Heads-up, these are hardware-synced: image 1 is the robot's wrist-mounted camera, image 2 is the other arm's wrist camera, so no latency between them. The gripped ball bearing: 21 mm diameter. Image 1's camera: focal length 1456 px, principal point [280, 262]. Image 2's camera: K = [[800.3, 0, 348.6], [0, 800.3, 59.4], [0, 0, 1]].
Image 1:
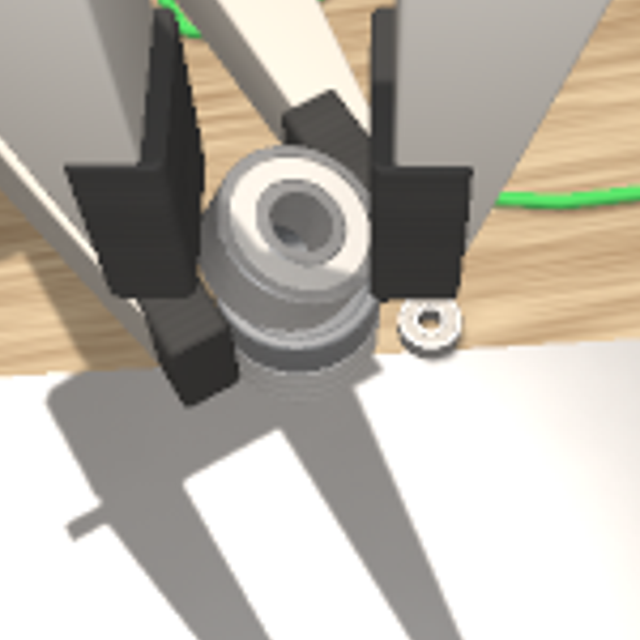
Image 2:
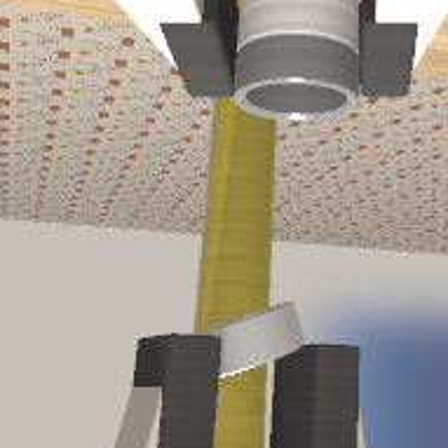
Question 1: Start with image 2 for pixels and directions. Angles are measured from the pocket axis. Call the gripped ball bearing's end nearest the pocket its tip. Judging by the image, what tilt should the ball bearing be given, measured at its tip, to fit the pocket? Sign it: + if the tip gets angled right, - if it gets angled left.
19°
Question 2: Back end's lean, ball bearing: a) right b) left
a
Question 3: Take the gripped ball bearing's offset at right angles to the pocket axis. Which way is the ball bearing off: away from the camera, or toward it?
away
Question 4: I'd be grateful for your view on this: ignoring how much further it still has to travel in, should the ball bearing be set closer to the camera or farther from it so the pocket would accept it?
closer
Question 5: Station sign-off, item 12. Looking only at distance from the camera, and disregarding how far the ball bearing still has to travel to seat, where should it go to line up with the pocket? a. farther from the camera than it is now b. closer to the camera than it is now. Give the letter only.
b
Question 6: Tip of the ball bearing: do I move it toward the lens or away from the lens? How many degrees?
Away from the lens, 8°
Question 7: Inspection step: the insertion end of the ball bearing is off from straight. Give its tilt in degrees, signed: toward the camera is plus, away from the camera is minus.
8°
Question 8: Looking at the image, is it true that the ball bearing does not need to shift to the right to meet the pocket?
No
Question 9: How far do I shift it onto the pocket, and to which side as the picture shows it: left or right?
8.6 mm to the right
